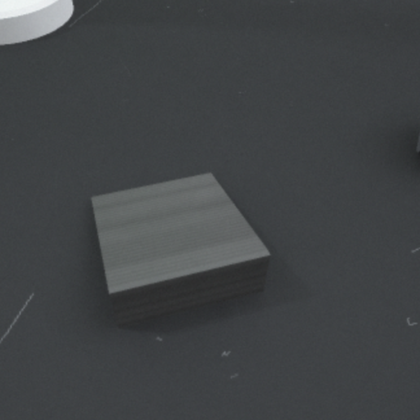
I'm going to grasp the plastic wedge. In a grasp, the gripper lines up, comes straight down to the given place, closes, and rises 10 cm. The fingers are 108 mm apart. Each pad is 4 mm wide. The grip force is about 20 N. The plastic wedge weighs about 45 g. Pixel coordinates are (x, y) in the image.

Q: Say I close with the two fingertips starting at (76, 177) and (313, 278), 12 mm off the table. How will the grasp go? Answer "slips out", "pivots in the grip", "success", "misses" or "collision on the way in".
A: slips out
